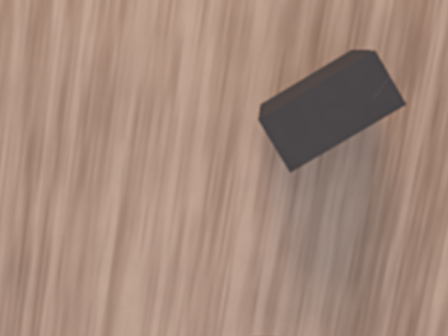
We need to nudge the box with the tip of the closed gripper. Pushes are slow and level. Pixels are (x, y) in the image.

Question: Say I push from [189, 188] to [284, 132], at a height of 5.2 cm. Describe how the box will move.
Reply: It slides along with almost no turn.
